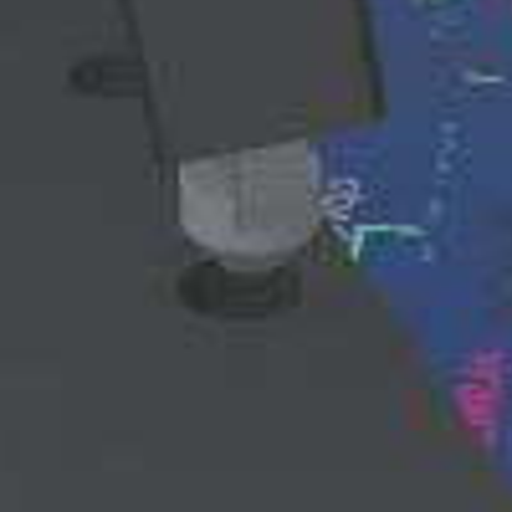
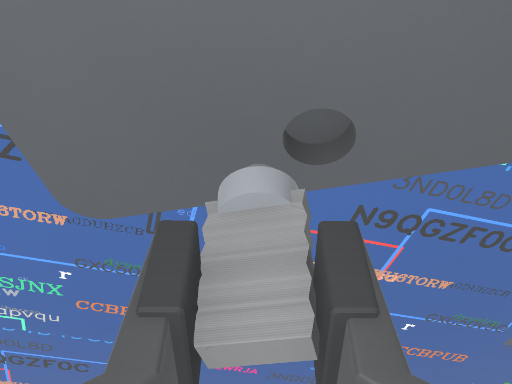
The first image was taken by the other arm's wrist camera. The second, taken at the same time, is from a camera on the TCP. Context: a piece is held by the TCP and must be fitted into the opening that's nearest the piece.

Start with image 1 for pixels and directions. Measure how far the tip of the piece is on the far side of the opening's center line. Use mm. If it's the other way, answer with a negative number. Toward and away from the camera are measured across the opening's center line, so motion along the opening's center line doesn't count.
-13.4

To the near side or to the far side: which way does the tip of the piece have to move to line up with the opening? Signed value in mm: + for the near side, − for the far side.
-13.4

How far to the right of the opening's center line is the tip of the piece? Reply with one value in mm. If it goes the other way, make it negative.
1.2

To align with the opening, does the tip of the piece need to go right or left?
Left
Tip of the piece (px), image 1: (249, 259)
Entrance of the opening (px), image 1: (240, 286)
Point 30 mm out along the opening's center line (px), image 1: (238, 74)
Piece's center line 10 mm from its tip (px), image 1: (250, 185)
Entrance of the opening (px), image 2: (319, 138)
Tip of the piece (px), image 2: (259, 175)
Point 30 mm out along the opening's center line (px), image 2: (332, 244)
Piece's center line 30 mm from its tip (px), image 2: (257, 301)
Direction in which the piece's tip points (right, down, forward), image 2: [0.01, -0.73, 0.69]
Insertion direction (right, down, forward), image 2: [0.01, -0.72, 0.69]
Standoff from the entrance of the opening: 11.9 mm
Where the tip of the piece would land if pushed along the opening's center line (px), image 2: (259, 138)
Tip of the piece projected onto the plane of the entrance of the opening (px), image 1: (250, 344)
